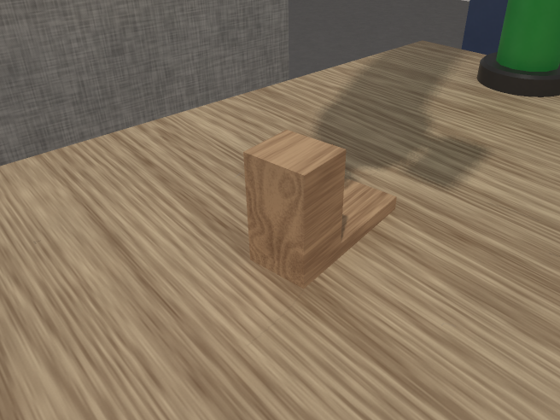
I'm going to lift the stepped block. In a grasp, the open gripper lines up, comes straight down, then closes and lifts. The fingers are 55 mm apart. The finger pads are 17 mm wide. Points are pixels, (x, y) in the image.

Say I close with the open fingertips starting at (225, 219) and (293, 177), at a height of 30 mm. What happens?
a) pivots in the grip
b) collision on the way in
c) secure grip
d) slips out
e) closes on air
c
